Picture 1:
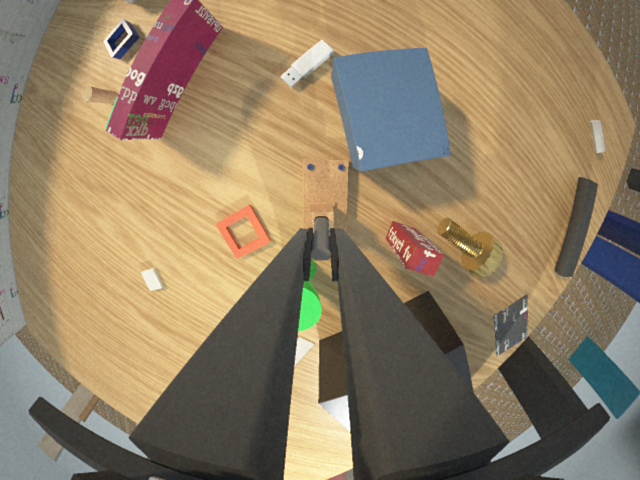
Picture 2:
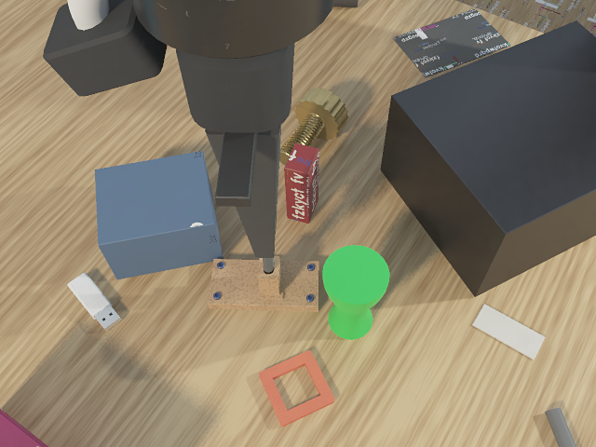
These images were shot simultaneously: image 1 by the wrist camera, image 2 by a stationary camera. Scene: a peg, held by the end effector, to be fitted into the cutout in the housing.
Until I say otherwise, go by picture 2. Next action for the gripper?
It's lined up and straight, so push it straight in.
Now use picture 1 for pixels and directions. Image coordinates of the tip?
(321, 221)
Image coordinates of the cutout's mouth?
(321, 221)
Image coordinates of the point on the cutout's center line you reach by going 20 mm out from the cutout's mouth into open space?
(321, 230)
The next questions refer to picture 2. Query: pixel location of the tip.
(268, 265)
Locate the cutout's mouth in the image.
(268, 267)
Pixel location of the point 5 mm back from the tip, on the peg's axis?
(268, 261)
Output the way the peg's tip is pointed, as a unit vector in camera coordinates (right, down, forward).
[0.01, 0.54, 0.84]
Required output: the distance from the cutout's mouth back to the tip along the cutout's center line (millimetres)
2
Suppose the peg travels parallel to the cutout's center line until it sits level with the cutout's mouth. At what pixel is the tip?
(268, 267)
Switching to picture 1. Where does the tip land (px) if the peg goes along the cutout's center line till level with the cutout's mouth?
(321, 221)
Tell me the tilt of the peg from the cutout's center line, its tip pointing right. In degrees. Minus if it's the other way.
0
